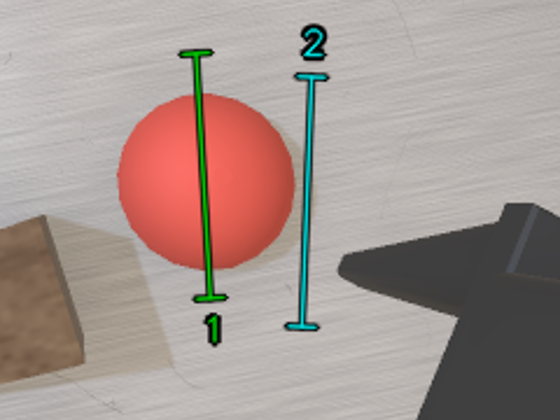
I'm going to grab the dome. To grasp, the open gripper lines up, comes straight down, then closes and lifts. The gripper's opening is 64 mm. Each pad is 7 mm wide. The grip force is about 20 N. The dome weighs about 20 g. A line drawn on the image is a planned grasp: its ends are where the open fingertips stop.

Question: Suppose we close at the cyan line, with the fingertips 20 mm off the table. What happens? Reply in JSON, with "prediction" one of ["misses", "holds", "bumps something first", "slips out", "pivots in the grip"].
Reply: {"prediction": "misses"}
